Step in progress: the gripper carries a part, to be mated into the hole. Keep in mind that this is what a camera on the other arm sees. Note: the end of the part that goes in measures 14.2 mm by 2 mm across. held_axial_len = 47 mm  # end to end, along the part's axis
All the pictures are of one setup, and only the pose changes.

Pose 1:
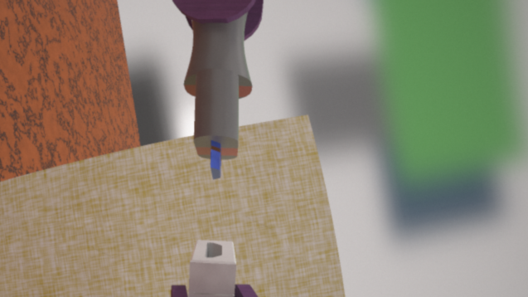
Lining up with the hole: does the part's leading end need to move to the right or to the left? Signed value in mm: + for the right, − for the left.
0.3

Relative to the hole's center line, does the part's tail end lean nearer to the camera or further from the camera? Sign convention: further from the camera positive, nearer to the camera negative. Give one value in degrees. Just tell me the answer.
14

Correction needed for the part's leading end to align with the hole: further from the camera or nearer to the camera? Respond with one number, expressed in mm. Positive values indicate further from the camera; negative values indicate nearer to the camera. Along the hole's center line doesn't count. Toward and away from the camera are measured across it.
-1.8

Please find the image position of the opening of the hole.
(214, 249)

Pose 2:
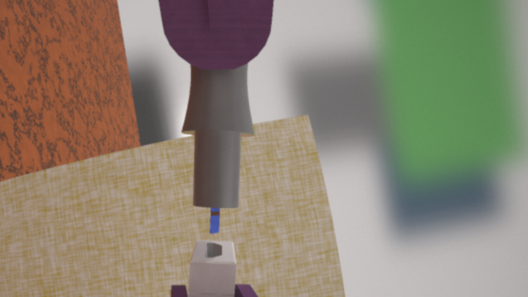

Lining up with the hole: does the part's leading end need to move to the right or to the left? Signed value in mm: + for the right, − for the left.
0.1

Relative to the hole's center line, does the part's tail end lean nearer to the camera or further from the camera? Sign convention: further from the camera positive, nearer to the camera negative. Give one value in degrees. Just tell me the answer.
1

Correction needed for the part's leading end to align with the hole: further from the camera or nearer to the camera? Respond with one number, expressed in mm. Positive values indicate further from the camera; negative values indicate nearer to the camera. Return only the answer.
-0.1

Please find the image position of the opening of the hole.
(214, 249)

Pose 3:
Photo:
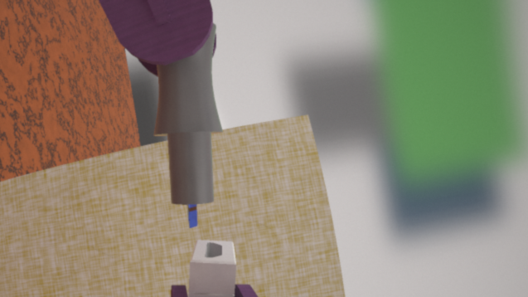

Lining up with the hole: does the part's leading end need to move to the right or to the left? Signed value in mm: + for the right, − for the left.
5.4

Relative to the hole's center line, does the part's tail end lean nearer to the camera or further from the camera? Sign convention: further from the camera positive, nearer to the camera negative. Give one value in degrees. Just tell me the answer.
-2

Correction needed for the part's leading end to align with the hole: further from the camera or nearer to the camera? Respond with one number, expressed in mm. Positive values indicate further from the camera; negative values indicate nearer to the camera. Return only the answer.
-6.4

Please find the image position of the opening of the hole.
(214, 249)

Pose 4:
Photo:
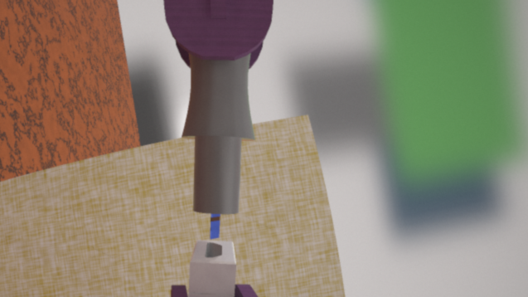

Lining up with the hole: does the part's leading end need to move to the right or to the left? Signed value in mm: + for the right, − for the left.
0.0

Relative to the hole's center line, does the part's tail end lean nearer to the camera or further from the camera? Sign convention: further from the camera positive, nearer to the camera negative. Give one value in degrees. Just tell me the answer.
0

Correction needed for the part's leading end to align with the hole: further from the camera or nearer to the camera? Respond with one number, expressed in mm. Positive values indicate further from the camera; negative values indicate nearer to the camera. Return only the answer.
0.0

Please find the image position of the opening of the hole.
(214, 249)

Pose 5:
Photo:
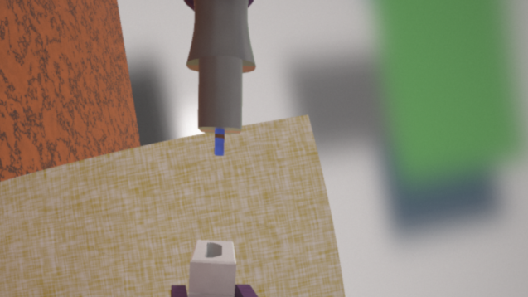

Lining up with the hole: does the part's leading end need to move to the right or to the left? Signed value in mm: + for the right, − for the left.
-0.4

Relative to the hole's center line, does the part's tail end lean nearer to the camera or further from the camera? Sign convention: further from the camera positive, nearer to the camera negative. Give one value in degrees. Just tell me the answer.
0

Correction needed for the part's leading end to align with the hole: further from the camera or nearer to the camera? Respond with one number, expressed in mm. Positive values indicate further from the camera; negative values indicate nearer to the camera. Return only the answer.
-5.0

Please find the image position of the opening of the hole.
(214, 249)

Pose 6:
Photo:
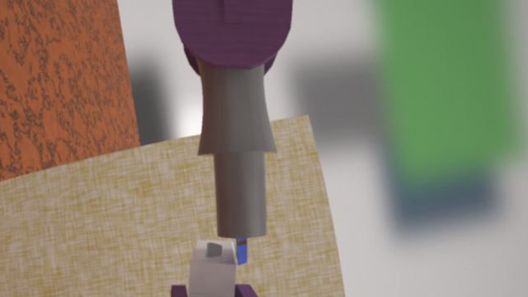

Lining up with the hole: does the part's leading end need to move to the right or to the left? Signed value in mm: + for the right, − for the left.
-6.1

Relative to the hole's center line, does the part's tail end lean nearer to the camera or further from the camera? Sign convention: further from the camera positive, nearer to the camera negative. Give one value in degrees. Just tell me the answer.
1

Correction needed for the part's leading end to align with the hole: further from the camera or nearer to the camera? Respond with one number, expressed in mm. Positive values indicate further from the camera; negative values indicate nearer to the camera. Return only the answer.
8.0

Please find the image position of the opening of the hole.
(214, 249)

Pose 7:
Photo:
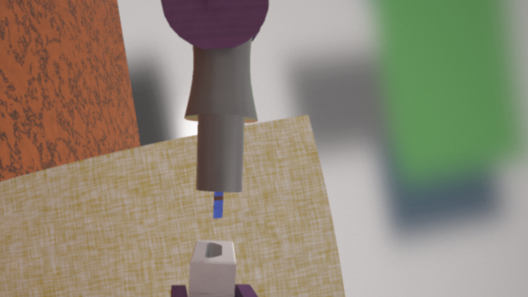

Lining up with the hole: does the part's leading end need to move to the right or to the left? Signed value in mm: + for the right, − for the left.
-0.5

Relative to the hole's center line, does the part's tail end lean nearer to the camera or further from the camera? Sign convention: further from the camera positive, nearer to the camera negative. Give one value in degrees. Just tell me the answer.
0

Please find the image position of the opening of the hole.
(214, 249)

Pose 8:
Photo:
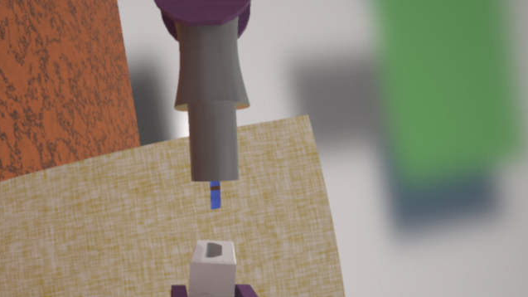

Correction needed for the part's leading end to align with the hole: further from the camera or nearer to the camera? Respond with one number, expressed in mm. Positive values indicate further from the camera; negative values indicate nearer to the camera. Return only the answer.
2.7

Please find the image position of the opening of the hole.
(214, 249)
